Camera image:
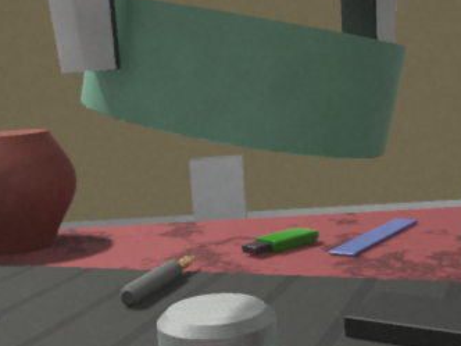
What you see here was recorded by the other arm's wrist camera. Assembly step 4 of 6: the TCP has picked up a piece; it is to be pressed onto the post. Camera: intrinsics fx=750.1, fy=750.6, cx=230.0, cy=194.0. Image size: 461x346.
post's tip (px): (215, 308)
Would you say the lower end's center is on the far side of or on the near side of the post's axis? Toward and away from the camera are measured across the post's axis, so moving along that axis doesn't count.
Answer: far side
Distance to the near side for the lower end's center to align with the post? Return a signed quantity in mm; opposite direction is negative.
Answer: +13.1
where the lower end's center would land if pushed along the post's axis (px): (245, 287)
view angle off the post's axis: 72°
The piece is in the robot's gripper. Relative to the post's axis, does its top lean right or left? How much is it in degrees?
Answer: 14° right
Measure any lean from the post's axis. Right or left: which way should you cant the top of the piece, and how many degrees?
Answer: Left, 14 degrees
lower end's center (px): (233, 124)
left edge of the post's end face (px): (166, 312)
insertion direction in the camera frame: [0.07, 0.98, 0.16]
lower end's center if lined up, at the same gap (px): (201, 131)
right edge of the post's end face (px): (264, 304)
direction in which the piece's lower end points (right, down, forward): [-0.17, 0.96, 0.20]
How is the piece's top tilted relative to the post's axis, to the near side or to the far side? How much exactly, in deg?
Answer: 3° to the near side
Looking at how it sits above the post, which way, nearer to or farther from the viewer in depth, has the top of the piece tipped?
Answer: Toward the viewer
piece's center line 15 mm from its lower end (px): (246, 51)
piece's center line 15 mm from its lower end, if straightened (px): (228, 50)
